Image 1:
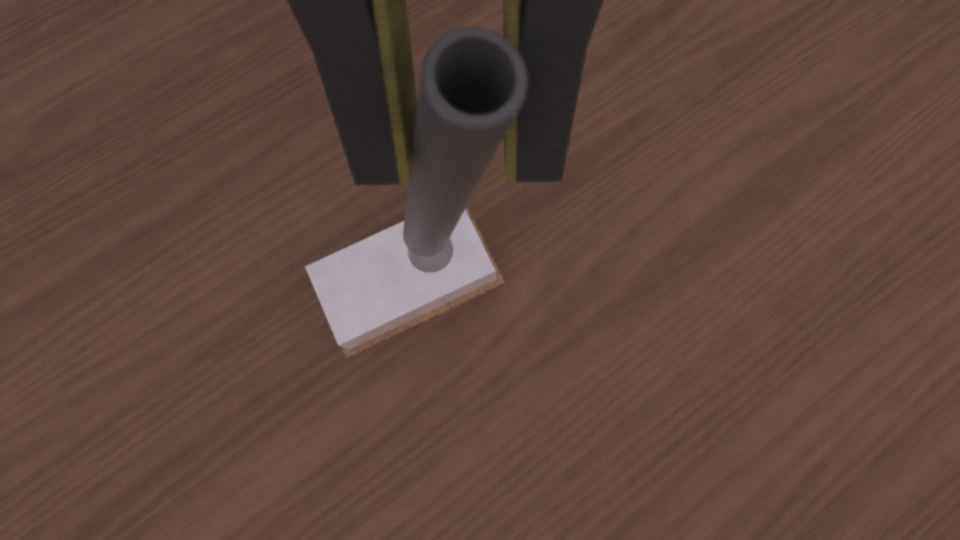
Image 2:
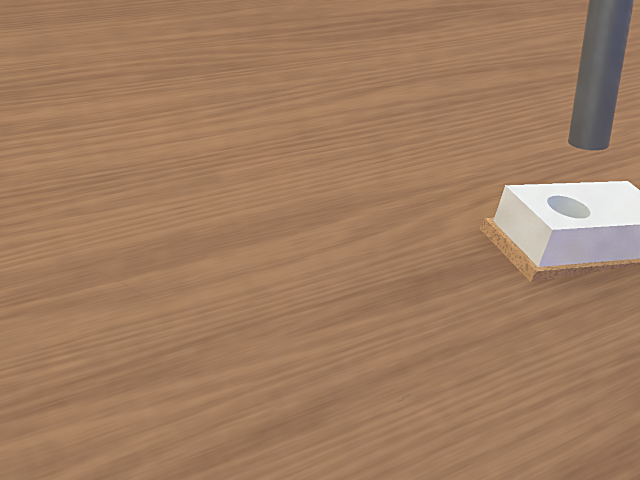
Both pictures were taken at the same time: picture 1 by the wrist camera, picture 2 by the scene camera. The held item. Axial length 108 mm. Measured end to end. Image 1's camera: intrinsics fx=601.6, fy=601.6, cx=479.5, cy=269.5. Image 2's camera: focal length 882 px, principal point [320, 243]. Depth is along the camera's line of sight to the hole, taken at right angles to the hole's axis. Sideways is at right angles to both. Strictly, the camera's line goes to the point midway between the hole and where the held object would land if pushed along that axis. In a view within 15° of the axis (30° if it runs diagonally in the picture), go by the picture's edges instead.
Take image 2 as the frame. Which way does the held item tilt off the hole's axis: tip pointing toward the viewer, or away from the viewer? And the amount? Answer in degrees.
Toward, 1°
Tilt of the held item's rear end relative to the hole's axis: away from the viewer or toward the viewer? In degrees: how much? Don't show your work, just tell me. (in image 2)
Away, 1°
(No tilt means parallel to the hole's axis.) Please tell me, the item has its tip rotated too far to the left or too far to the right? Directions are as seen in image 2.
Too far to the right.
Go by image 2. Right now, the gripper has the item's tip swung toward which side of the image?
Right
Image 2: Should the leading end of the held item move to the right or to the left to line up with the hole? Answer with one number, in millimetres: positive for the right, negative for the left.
1.6
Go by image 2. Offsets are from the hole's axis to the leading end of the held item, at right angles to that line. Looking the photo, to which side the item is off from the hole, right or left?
Left
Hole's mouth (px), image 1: [430, 250]
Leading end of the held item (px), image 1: [425, 234]
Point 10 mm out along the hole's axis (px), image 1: [427, 242]
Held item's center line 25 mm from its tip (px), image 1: [431, 216]
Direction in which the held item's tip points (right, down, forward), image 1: [-0.15, 0.13, 0.98]
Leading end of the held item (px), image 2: [588, 143]
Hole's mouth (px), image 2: [568, 206]
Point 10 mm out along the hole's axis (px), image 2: [578, 182]
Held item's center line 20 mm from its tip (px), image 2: [597, 86]
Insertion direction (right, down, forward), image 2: [-0.19, 0.83, 0.52]
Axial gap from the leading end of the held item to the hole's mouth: 24.3 mm
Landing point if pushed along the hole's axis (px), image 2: [564, 204]
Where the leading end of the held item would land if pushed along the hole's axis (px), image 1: [433, 254]
